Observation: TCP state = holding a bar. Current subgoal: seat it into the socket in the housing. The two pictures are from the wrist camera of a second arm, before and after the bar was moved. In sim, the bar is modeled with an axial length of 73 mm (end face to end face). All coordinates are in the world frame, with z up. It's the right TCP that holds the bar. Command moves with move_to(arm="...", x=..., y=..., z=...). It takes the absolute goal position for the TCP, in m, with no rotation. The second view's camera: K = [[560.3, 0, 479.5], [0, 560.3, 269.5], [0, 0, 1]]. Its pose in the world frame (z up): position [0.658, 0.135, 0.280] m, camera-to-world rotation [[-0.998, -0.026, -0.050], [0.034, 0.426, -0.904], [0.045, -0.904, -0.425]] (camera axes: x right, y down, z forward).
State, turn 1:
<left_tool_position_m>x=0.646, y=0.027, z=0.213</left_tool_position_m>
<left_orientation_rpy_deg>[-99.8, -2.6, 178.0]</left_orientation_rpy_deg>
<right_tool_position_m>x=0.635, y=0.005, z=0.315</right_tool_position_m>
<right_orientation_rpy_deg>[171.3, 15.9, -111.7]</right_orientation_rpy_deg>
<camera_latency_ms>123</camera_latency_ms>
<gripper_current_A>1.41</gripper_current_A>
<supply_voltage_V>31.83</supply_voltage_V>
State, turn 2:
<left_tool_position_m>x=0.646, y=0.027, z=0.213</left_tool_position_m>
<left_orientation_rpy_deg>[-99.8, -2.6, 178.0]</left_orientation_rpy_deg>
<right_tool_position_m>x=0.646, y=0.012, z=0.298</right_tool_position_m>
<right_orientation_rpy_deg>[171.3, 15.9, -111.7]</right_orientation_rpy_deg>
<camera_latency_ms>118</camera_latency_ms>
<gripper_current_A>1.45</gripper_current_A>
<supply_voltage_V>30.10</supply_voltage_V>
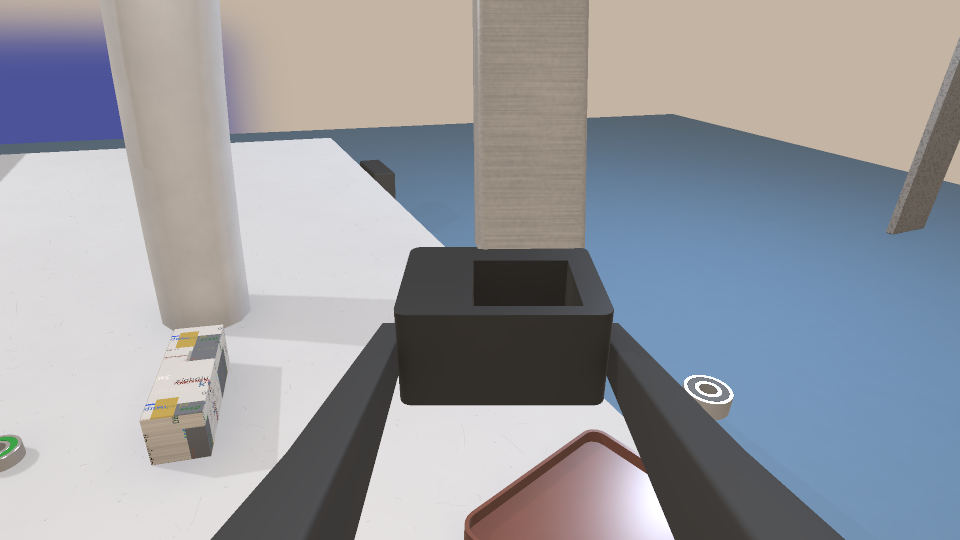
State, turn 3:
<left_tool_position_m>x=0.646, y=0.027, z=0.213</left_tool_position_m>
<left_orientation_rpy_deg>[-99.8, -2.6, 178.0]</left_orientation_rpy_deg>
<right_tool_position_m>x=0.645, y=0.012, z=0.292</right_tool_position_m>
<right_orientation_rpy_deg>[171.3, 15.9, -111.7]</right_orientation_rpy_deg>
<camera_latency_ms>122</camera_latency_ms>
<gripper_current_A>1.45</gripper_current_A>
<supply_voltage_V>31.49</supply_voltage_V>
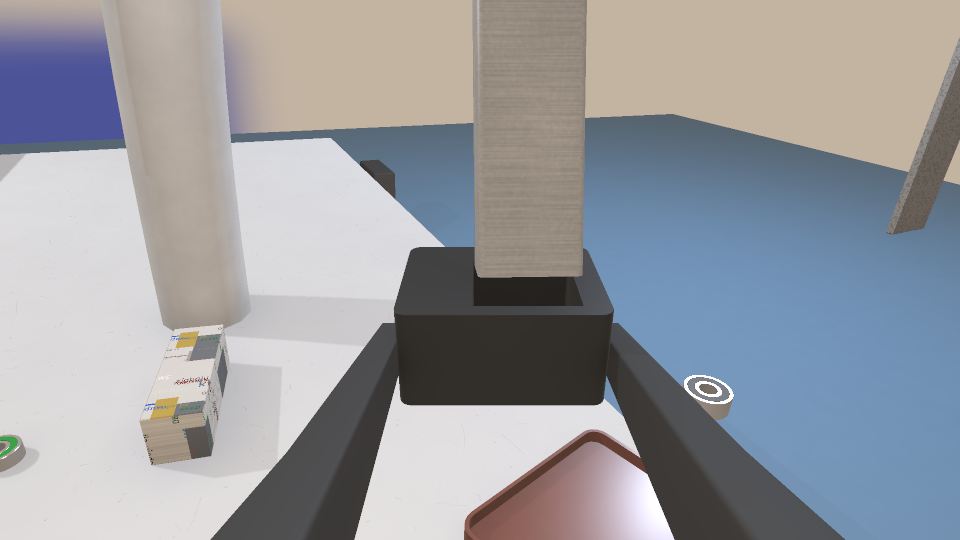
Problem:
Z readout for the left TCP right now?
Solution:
0.213 m
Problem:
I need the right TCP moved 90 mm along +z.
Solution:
move_to(arm="right", x=0.645, y=0.012, z=0.382)
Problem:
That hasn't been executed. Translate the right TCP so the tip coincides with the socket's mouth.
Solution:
move_to(arm="right", x=0.645, y=0.010, z=0.288)
